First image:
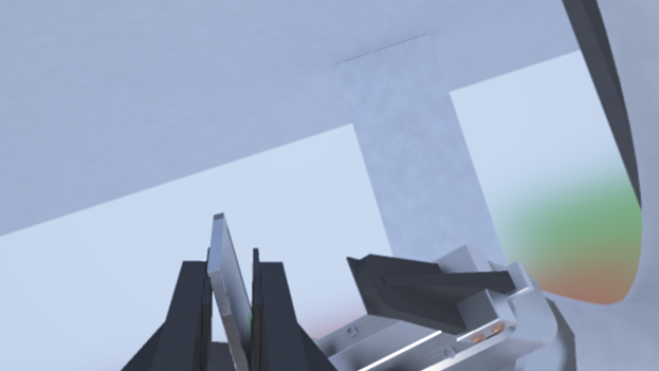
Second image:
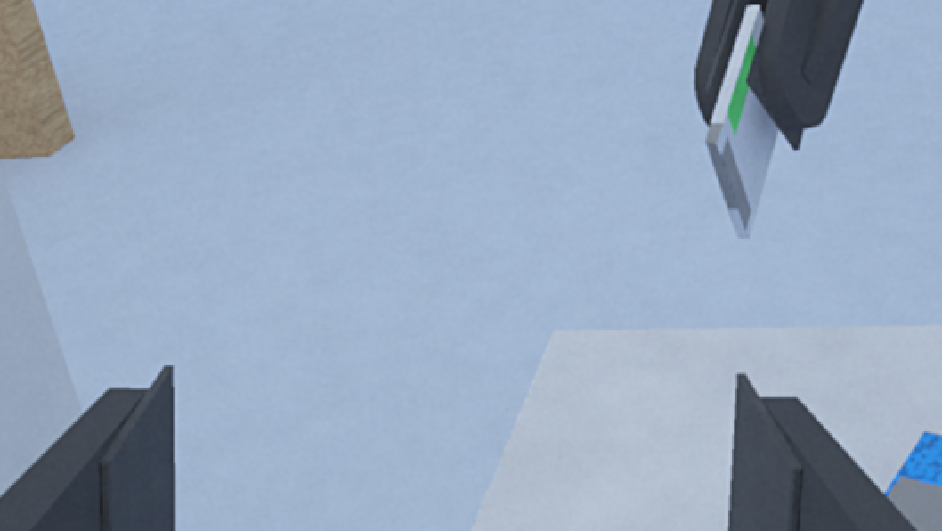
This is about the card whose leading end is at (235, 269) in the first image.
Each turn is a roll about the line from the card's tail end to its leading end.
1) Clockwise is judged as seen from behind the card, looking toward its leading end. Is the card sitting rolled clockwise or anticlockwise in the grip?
anticlockwise
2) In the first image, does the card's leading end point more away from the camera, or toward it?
away
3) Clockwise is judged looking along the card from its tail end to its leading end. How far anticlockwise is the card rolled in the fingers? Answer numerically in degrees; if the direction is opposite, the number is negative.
16.6
